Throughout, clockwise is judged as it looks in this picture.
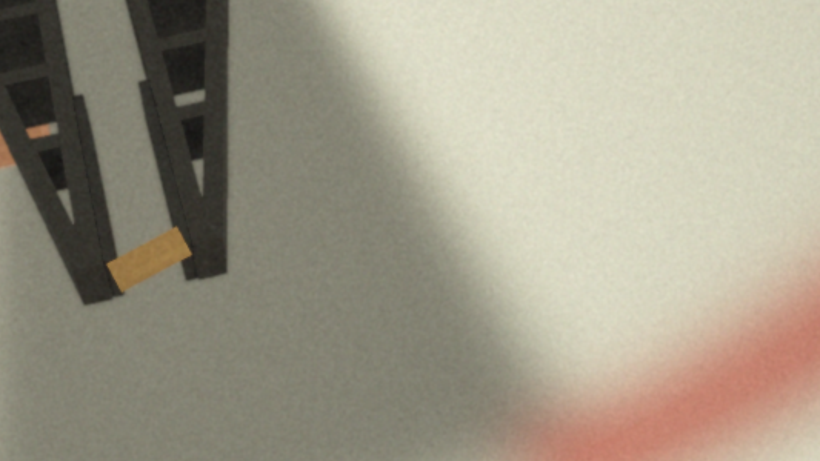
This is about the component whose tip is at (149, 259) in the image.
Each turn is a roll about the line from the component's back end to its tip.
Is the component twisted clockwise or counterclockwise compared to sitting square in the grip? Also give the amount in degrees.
Counterclockwise, 16°
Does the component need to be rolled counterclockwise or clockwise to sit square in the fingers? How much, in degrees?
Clockwise, 16°
